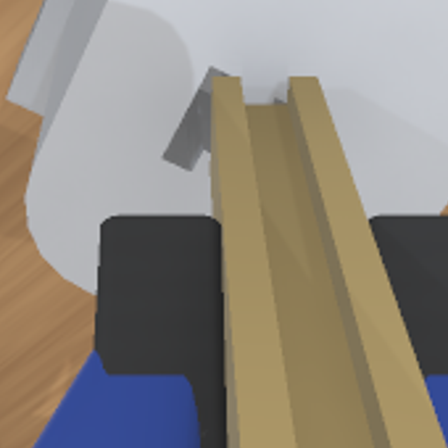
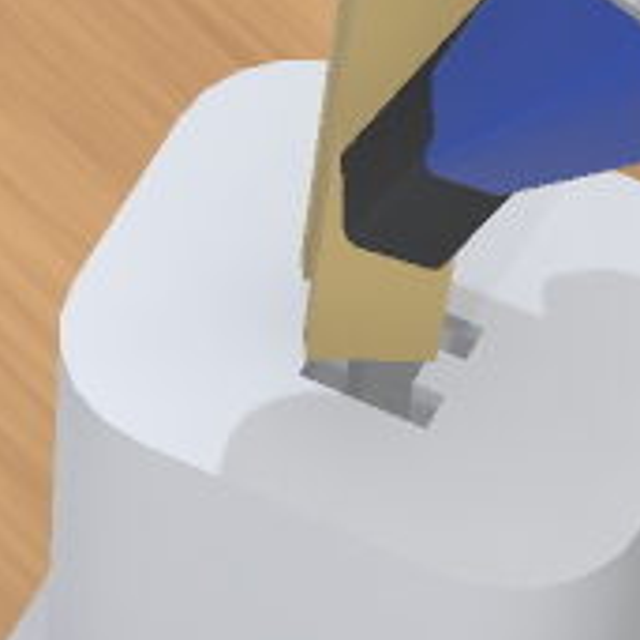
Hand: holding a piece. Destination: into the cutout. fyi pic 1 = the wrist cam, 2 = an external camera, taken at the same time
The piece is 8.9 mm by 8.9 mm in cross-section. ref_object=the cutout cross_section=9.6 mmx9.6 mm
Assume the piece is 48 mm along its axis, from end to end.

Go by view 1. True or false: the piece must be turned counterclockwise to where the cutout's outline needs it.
False

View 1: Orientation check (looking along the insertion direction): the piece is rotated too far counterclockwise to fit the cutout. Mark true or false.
True

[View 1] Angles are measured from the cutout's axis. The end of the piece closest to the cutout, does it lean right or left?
It leans right.

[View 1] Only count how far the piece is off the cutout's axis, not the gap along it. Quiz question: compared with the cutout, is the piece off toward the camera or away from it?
Toward it

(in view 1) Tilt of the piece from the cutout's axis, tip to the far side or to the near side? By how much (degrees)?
0 deg
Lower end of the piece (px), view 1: [261, 125]
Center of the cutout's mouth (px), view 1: [232, 135]
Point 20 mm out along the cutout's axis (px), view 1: [256, 246]
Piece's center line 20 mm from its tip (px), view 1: [283, 240]
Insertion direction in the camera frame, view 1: [-0.04, -0.56, 0.83]
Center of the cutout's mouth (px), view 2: [391, 351]
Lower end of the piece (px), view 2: [368, 306]
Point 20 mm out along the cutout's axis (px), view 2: [418, 167]
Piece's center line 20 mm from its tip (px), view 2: [397, 128]
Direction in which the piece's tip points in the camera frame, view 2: [-0.02, 0.54, 0.84]
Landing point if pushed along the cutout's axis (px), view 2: [365, 323]
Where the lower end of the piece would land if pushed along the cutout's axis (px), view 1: [259, 117]
